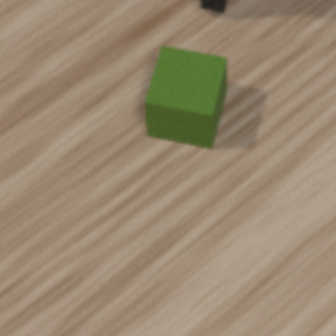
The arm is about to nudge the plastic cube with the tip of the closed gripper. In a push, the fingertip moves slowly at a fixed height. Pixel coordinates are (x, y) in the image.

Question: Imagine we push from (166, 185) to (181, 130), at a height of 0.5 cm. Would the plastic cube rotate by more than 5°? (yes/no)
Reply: no
